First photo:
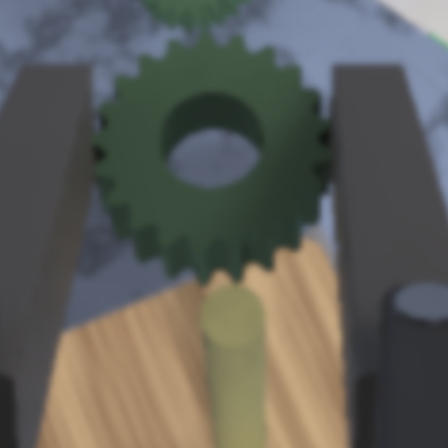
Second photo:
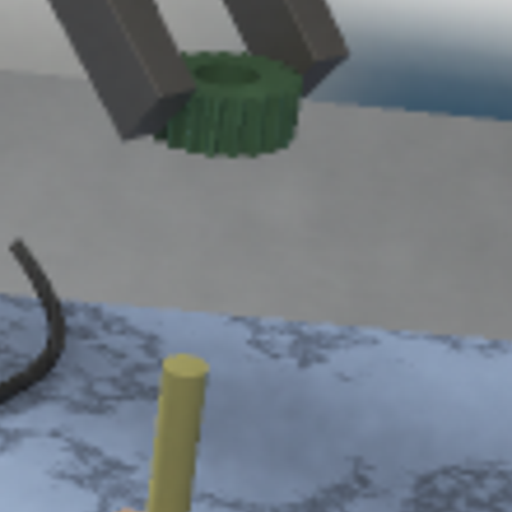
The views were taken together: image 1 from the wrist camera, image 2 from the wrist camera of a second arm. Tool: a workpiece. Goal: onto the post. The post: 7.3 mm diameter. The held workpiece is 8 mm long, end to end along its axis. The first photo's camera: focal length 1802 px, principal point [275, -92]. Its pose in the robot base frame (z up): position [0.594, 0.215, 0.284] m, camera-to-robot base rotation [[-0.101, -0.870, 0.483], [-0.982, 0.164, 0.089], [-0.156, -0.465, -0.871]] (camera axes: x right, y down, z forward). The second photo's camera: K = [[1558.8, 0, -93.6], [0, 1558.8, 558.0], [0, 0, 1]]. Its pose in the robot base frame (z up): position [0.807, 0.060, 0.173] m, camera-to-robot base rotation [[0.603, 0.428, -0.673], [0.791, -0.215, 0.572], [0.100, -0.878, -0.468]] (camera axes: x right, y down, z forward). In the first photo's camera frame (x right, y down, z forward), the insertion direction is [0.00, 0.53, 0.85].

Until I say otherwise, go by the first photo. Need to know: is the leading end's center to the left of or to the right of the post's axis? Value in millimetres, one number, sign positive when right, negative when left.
-1
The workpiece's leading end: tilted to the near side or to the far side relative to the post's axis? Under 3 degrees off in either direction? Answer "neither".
neither
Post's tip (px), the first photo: [233, 315]
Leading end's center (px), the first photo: [214, 175]
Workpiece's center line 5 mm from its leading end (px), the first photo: [212, 153]
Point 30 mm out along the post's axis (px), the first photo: [226, 211]
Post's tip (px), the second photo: [185, 365]
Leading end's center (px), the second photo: [219, 130]
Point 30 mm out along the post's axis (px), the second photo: [207, 188]
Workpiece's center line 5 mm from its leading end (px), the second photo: [223, 97]
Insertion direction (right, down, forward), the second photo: [0.00, 0.81, 0.59]
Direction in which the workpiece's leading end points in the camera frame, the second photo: [-0.01, 0.81, 0.59]
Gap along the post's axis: 39 mm
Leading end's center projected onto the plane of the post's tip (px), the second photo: [190, 364]
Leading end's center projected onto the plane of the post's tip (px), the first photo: [224, 315]
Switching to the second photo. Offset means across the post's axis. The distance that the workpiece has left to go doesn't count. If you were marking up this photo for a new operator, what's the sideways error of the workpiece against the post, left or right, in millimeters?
Right, 1 mm
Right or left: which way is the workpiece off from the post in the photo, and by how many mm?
Right, 1 mm
